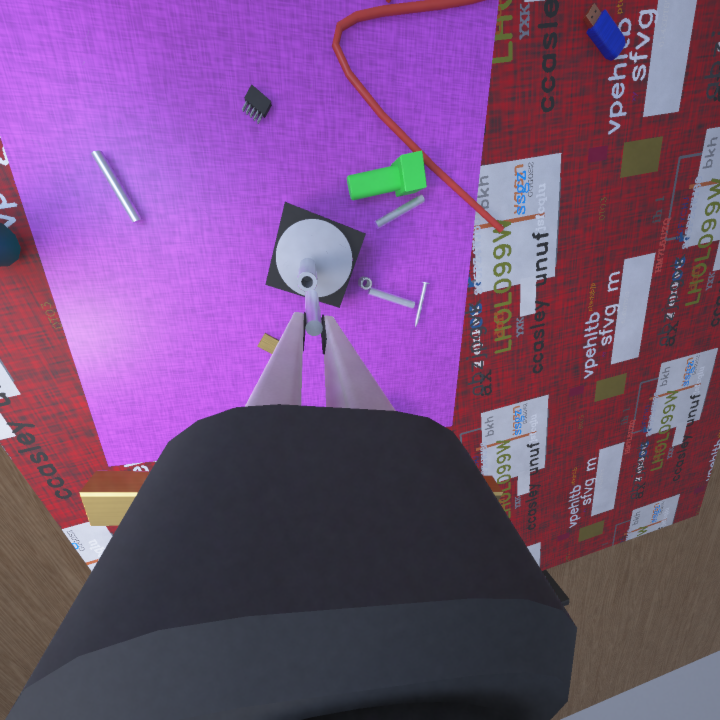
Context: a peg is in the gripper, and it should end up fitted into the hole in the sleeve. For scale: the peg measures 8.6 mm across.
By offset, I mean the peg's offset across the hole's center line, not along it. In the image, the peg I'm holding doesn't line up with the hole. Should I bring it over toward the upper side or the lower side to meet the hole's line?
upper
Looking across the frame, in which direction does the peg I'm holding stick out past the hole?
To the right.
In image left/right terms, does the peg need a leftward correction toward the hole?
Yes
